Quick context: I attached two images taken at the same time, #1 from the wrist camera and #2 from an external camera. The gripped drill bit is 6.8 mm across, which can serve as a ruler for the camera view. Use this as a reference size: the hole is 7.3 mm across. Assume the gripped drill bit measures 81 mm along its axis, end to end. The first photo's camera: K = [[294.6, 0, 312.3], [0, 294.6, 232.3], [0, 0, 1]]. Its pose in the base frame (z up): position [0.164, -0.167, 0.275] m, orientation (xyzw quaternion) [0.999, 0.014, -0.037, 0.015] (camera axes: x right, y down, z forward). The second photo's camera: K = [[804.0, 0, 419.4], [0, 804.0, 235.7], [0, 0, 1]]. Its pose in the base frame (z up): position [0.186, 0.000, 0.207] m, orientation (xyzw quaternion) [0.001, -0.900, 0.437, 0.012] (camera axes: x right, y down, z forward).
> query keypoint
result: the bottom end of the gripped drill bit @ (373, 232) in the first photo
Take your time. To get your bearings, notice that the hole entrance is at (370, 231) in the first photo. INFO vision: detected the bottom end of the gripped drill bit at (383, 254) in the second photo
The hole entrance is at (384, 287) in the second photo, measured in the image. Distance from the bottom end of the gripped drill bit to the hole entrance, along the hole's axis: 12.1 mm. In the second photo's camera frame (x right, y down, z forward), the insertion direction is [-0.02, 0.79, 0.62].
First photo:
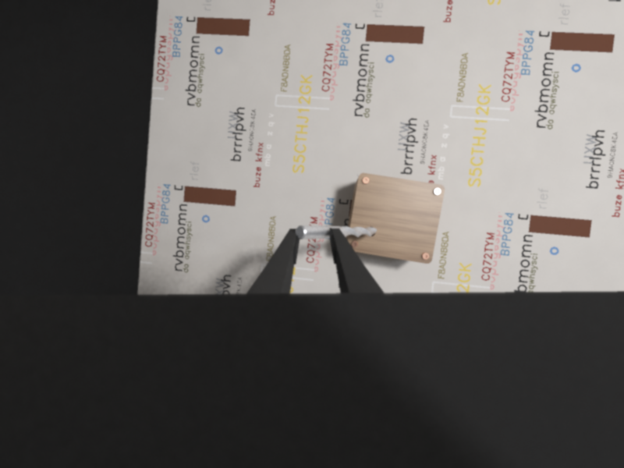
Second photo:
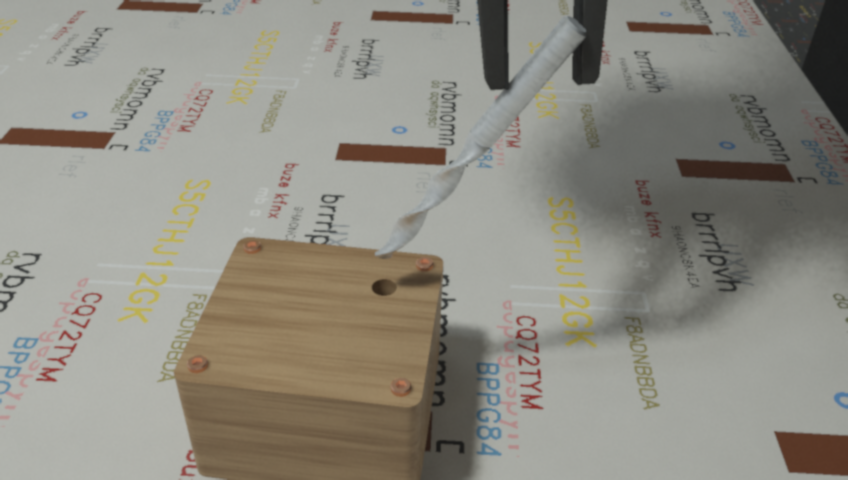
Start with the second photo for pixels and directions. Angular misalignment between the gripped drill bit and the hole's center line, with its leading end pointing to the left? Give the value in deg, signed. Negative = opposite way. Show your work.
Leading end at (383, 254)
50 mm back along its center line: (493, 124)
If it were straight, that would be at (382, 92)
The difference has a component of 111.6 px to the right
At about 4.13 px/mm, that's 111.6 / 4.13 = 27.0 mm
Its back end leans asin(27.0 / 50) = 33° that way, so its leading end points to the left
Answer: 33
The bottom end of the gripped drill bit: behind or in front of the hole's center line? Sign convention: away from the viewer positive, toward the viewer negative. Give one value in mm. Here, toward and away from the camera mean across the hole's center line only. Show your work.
Leading end at (383, 254), hole at (384, 287)
Gap along the axis ≈ 12.1 mm
Pushed straight in, it lands at (383, 287)
Its miss has a component of 0.0 px toward the viewer
Scale that way ≈ 2.34 px/mm
Offset = 0.0 / 2.34 = 0.0 mm
Answer: 0.0
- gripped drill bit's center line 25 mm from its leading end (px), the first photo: (355, 232)
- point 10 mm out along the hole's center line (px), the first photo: (372, 231)
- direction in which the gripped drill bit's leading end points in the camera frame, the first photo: [0.60, 0.00, 0.80]
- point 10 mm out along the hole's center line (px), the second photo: (383, 260)
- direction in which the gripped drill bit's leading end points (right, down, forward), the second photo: [-0.56, 0.65, 0.51]
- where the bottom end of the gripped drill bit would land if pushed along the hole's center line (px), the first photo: (370, 231)
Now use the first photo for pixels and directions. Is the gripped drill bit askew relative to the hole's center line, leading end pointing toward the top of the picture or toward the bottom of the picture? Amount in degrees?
down, 1 degree
